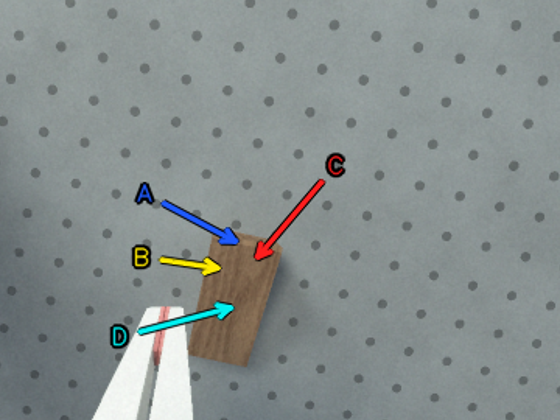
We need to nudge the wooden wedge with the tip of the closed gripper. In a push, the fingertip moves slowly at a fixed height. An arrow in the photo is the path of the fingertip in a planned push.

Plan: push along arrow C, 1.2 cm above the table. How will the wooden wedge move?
It slides along with almost no turn.
